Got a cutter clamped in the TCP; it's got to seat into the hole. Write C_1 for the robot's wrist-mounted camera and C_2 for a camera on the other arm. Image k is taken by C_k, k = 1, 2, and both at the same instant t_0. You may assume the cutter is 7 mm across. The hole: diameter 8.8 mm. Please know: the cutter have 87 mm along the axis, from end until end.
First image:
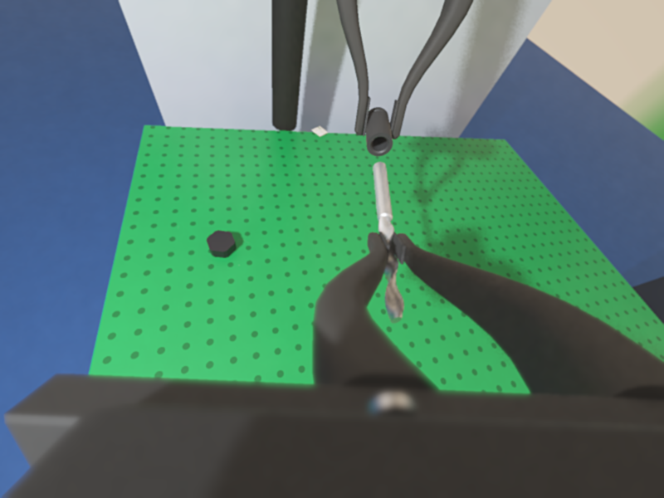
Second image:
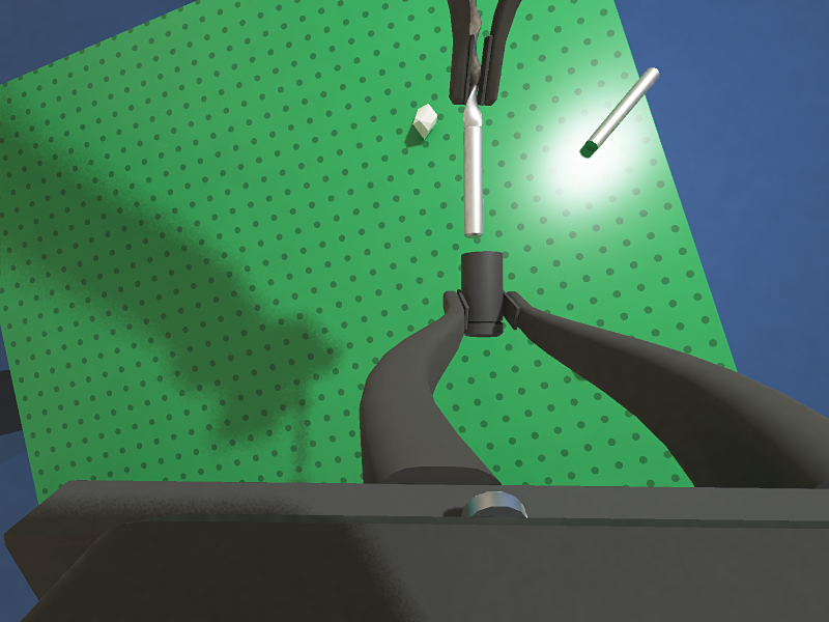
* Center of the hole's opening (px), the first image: (379, 145)
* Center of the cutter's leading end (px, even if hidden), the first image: (379, 166)
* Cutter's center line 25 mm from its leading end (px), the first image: (382, 198)
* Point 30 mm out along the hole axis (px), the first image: (384, 181)
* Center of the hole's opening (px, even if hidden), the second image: (481, 254)
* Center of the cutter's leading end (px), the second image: (473, 236)
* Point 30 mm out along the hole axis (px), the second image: (481, 167)
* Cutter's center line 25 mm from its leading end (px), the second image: (473, 168)
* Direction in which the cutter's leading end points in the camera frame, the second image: [0.01, 1.00, 0.02]
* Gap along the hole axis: 7.9 mm
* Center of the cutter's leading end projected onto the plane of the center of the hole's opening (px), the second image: (473, 258)
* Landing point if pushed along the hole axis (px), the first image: (378, 157)

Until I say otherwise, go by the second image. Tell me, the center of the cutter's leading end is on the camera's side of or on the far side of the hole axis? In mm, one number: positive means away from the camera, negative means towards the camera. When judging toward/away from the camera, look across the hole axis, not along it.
7.6
